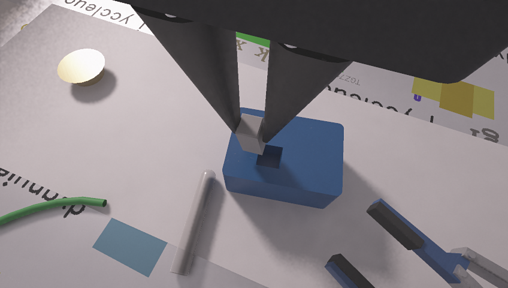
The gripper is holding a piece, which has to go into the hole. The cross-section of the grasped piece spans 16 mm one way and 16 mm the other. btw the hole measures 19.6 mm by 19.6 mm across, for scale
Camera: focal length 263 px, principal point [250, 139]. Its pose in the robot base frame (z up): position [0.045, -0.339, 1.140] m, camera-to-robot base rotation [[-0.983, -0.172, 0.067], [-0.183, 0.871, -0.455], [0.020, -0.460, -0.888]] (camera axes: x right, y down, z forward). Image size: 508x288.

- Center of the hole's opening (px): [269, 155]
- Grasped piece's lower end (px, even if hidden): [255, 143]
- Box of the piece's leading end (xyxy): [244, 134, 266, 154]
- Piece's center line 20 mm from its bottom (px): [252, 133]
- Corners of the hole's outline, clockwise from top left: [259, 143], [283, 147], [279, 169], [255, 164]
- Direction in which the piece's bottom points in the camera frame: [0.13, 0.38, 0.91]
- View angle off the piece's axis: 22.7°
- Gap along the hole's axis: 0.99 cm
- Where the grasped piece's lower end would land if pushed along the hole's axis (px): [255, 149]
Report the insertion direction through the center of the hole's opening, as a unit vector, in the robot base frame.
[0.00, 0.00, -1.00]
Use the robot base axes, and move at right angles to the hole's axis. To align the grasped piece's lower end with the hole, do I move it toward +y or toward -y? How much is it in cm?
0.37 cm +y
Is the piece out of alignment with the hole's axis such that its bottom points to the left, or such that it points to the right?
Right
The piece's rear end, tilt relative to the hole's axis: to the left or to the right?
Left
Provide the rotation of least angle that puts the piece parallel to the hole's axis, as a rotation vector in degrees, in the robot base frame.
[6, -8, 0]
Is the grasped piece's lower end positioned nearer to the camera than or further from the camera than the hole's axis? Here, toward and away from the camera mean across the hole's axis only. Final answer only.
Further
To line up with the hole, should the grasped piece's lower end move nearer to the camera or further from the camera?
Nearer
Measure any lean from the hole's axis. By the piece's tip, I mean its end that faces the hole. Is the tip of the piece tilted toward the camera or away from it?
away
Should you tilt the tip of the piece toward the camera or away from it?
toward
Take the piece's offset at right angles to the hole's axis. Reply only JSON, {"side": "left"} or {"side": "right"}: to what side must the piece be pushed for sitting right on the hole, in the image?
{"side": "right"}
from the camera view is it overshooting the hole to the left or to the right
to the left
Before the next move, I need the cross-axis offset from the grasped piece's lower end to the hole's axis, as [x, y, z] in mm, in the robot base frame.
[-12.8, 3.7, 0.0]
